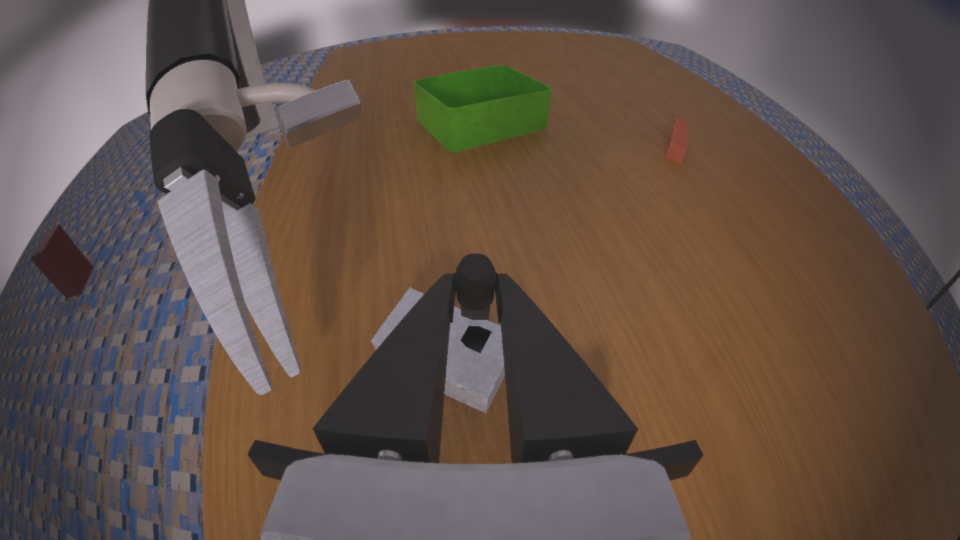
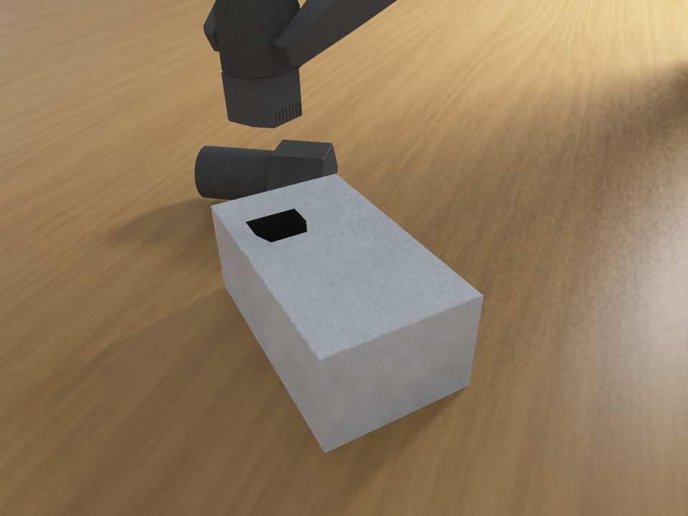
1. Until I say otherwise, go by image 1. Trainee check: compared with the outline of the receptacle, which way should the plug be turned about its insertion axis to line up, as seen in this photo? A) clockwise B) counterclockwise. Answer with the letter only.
A
